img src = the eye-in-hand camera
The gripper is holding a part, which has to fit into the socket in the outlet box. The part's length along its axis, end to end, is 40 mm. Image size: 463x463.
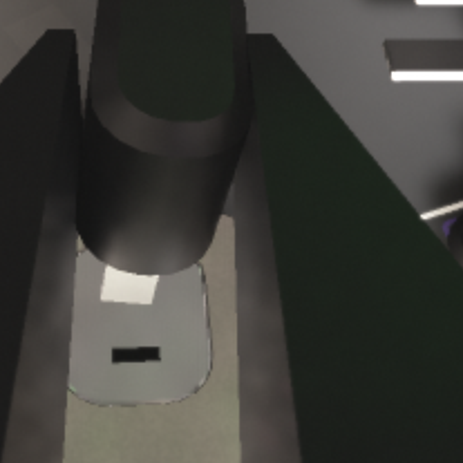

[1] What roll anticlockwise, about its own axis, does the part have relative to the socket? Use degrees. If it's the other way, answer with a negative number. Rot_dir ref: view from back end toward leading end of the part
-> -4
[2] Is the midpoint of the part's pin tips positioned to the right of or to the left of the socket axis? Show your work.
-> Leading end at (127, 256), socket at (134, 317)
Gap along the axis ≈ 23.4 mm
Pushed straight in, it lands at (129, 345)
Its miss has a component of 5.3 px to the left
Scale that way ≈ 6.62 px/mm
Offset = 5.3 / 6.62 = 0.8 mm
Answer: Left
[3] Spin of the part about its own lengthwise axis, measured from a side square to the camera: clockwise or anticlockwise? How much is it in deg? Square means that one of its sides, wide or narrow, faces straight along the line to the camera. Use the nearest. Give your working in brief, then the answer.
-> Across its leading end, its midline runs from (103, 254) to (151, 258)
Square to the camera, that would run from (104, 251) to (151, 261)
So it's rolled about 8° anticlockwise
Answer: Anticlockwise, 8 degrees
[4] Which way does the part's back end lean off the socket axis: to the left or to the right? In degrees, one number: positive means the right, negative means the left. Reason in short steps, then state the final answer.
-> Leading end at (127, 256)
30 mm back along its center line: (161, 97)
If it were straight, that would be at (124, 96)
The difference has a component of 37.2 px to the right
At about 9.46 px/mm, that's 37.2 / 9.46 = 3.9 mm
Its back end leans asin(3.9 / 30) = 7° that way, so its leading end points to the left
Answer: 7
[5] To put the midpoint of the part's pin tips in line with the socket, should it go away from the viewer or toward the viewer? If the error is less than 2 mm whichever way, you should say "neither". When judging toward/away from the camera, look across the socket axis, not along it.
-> Away
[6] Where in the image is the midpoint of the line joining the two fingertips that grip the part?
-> (159, 88)
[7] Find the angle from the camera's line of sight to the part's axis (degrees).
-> 35 degrees
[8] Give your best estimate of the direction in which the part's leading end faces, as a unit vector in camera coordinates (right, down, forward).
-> [-0.15, 0.66, 0.74]
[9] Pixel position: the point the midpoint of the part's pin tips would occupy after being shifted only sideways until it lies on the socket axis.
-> (133, 226)
